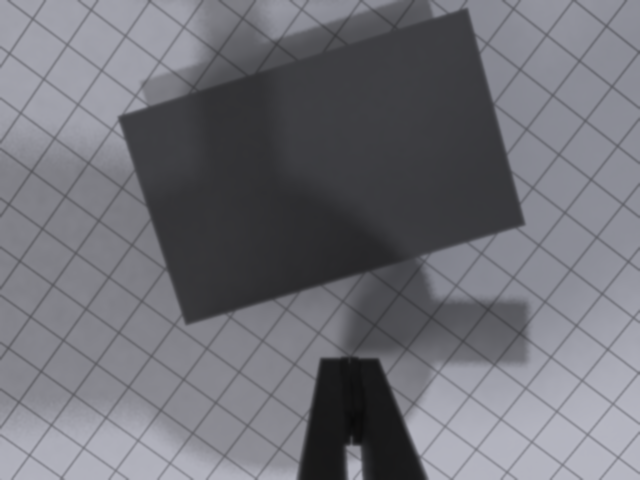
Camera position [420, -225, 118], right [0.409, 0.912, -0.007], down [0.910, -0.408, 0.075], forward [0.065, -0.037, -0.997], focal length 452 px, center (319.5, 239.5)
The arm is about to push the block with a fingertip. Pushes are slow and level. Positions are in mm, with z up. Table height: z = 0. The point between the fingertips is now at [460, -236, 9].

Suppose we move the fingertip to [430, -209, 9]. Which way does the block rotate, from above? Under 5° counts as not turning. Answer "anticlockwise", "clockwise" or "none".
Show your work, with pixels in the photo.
The push goes from [348, 373] to [401, 217].
In the photo, it goes mostly up.
The center of mass is at [322, 175].
The push's line passes right of the center of mass.
Pushing up, right of the center of mass, turns it counterclockwise.
Answer: anticlockwise
